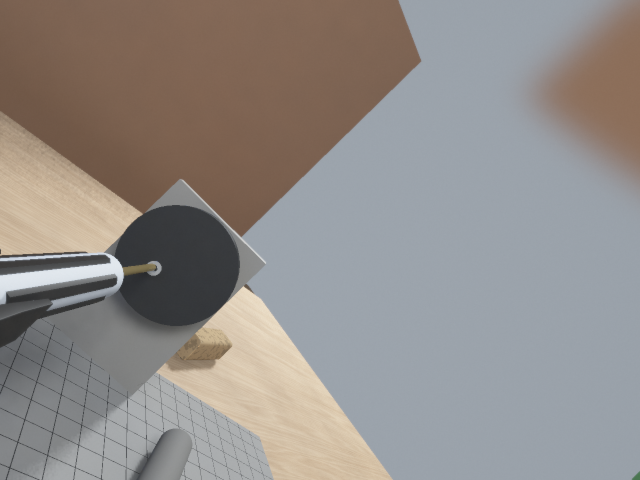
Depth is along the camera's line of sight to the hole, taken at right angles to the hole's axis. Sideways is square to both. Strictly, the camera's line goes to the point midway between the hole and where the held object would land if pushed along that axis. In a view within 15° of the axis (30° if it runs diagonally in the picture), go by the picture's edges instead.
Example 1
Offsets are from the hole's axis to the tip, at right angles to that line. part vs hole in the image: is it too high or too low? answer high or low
high
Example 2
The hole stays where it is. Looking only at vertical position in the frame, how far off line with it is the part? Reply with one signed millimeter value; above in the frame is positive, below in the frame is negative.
+0.8 mm
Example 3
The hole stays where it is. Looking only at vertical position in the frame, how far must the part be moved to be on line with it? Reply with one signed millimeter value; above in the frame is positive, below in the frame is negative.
-0.8 mm
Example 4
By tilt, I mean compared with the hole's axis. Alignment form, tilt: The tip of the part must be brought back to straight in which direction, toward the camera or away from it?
The tip must be brought back 3.7° away from the camera.
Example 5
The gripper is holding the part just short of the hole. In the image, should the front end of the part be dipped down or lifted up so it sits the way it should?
up
